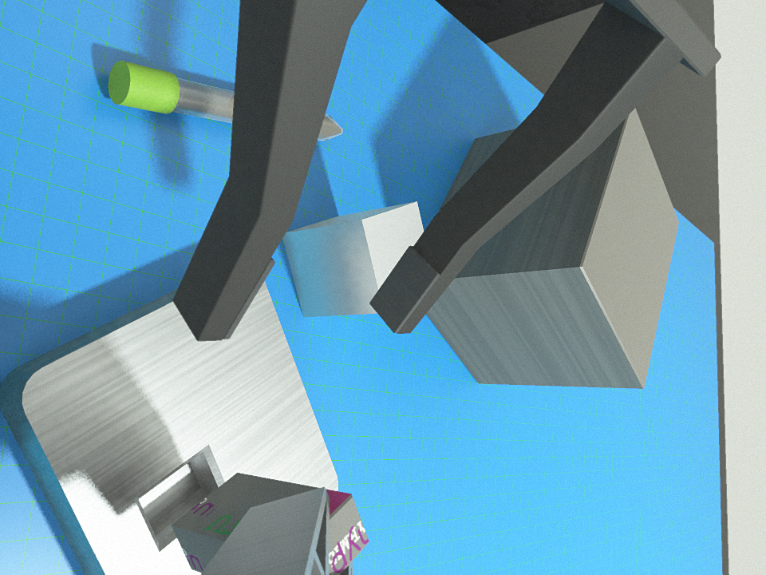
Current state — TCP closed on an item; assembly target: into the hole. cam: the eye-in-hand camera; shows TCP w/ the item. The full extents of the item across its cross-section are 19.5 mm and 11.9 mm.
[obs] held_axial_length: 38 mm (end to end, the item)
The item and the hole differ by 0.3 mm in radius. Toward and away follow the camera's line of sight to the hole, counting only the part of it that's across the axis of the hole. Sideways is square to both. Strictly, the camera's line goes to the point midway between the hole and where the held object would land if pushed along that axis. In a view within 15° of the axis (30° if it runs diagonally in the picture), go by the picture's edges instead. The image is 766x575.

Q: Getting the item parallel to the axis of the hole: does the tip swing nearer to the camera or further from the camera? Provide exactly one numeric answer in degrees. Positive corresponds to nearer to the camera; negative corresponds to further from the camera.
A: 0

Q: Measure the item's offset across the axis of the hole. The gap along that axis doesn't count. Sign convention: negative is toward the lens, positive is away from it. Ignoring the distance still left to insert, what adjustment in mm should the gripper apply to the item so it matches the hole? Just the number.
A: 3

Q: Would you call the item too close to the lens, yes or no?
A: Yes

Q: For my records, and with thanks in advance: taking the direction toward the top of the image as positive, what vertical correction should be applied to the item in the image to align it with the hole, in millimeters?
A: +3 mm

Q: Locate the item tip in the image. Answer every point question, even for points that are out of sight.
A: (213, 518)

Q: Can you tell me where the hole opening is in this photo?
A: (185, 496)

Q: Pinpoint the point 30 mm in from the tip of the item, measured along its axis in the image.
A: (302, 542)

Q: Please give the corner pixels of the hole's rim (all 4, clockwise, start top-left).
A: (141, 500), (206, 452), (223, 492), (161, 543)

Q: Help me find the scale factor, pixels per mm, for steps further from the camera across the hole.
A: 3.3

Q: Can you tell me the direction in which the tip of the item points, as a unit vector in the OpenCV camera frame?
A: [-0.76, 0.07, 0.64]

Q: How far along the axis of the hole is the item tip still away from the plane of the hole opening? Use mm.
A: 18 mm

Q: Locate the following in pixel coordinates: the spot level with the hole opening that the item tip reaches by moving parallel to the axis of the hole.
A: (171, 507)

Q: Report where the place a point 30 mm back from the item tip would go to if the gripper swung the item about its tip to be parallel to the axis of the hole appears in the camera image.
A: (303, 542)
